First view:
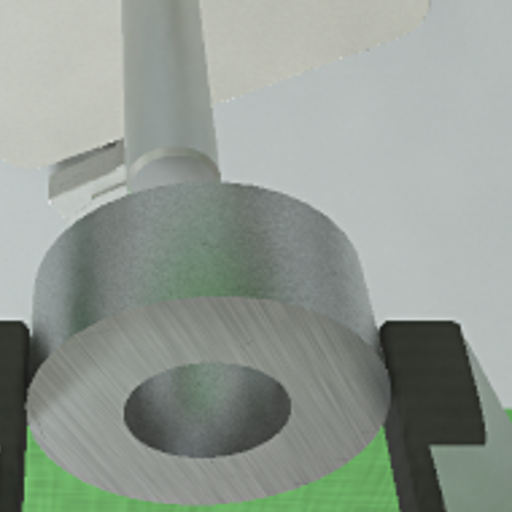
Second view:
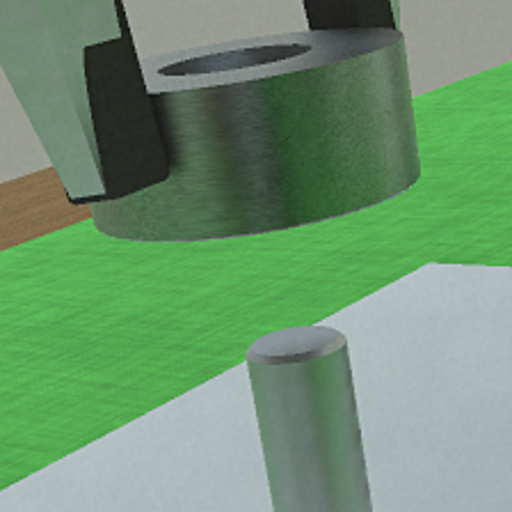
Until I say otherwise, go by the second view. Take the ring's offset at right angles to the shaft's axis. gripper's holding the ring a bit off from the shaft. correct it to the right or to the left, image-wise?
to the right

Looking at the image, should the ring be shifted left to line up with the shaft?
No

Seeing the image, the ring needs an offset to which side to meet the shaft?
The right

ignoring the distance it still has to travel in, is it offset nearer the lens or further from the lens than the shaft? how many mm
nearer the lens, 1.3 mm
